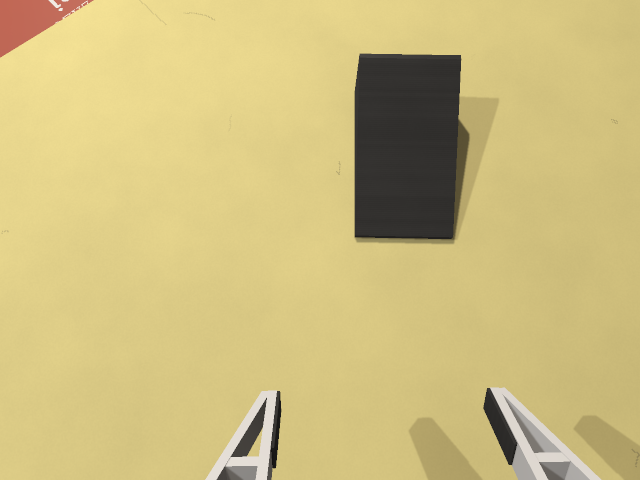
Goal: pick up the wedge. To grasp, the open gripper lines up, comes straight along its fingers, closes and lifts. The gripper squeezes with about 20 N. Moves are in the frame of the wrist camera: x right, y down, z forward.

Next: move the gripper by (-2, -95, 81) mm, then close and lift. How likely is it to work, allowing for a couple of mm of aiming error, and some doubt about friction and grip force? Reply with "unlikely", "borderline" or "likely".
unlikely
